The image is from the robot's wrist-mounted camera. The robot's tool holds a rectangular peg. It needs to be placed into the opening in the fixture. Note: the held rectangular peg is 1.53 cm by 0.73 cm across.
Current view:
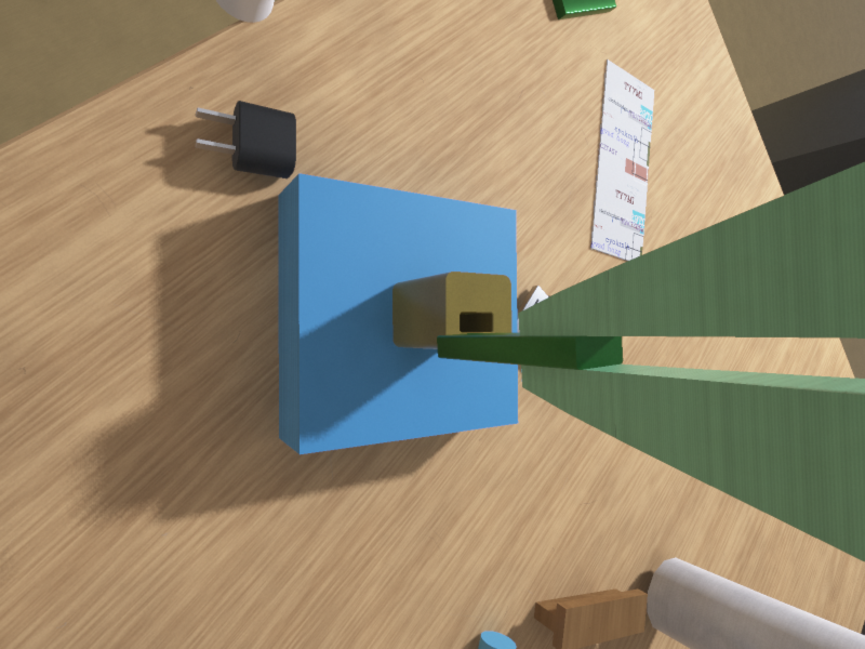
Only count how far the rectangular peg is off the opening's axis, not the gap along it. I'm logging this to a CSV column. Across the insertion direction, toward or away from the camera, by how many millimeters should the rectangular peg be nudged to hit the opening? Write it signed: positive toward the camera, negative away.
-21
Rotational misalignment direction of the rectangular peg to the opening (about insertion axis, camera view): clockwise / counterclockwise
counterclockwise
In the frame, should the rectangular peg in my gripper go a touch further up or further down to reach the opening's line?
up
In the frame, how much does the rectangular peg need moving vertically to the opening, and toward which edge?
8 mm, toward the top edge
